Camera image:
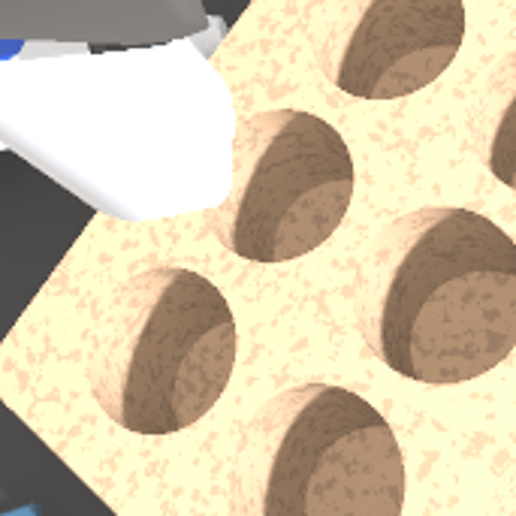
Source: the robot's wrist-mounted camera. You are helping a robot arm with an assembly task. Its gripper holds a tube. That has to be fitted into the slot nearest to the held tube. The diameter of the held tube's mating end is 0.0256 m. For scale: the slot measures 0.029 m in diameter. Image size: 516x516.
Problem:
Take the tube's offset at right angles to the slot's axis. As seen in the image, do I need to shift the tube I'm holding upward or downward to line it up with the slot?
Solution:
upward
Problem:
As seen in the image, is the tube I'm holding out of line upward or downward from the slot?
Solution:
downward
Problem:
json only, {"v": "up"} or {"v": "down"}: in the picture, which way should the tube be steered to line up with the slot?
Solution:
{"v": "up"}
